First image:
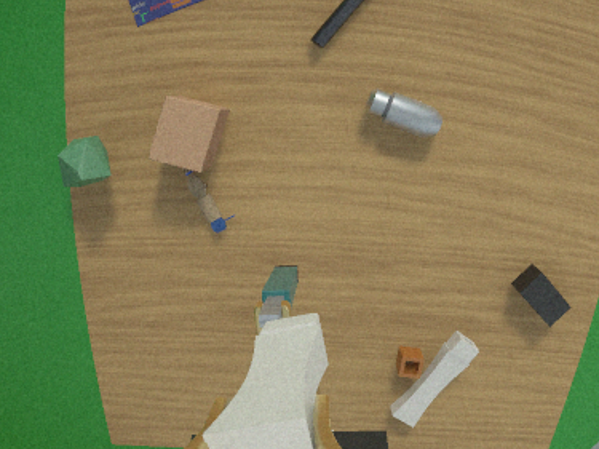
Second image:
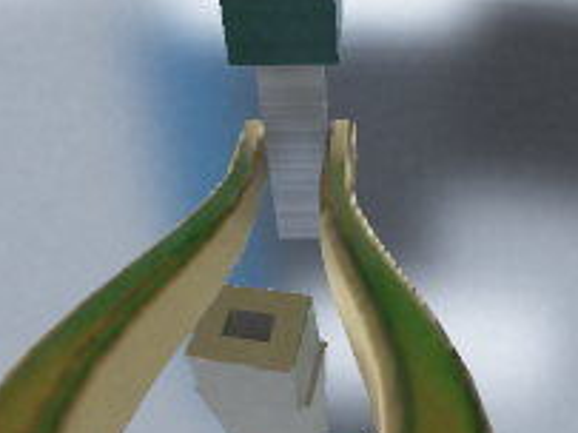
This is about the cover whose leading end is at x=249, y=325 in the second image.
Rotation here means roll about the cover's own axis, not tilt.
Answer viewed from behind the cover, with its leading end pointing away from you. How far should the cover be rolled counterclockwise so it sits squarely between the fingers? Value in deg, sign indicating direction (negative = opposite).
-9

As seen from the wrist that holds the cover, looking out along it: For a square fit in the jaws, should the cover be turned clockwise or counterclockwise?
Clockwise

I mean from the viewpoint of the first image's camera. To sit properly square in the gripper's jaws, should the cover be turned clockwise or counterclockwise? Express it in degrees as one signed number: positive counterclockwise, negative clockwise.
-9

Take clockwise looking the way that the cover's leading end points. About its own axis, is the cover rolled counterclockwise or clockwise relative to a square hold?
Counterclockwise
